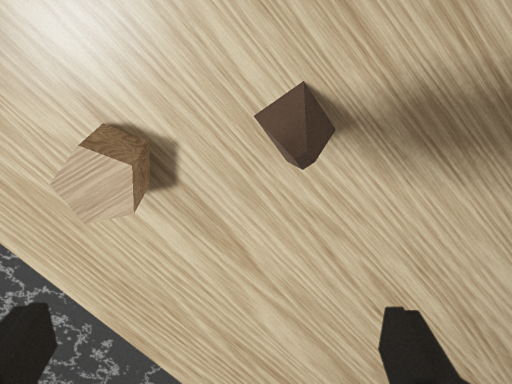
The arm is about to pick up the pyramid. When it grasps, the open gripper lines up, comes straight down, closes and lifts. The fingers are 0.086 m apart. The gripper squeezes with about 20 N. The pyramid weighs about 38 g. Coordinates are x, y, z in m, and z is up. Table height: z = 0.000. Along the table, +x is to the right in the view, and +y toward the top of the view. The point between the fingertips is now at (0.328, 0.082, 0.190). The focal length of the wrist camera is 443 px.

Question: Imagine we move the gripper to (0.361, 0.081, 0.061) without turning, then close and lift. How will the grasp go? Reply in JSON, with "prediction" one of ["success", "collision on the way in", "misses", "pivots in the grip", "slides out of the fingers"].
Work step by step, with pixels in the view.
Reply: Open fingertips: (217, 155) and (380, 156)
Their height above the table: 0.061 m
Way in: clear.
The fingers overlap it by 0.007 m from their tips.
Width at the pads: 0.014 m
Once gripped, the pads press on it about 20° from head-on.
Weight: about 38 g
Center of mass: (297, 132), 0.000 m horizontally from the middle of where it's gripped
The pads can hold that.
Answer: {"prediction": "success"}

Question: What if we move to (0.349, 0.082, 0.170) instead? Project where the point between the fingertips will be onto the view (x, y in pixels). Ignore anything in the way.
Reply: (289, 281)
